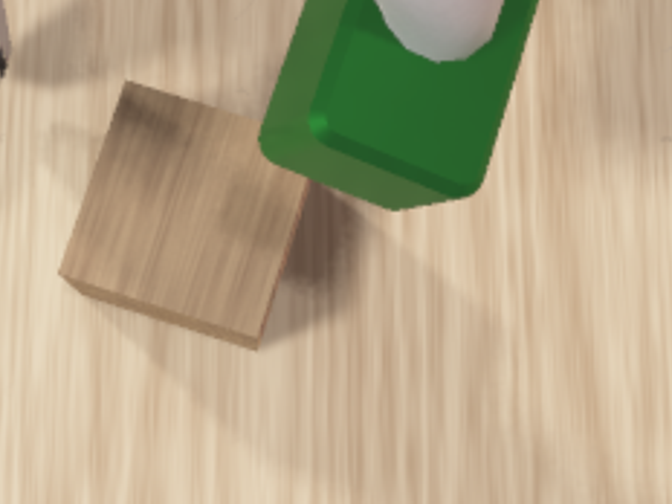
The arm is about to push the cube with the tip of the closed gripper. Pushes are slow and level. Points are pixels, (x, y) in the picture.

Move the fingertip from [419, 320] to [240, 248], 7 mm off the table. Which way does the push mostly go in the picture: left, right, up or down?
left

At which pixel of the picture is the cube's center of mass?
[194, 221]

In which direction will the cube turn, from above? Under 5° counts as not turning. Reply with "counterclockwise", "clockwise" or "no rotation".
no rotation
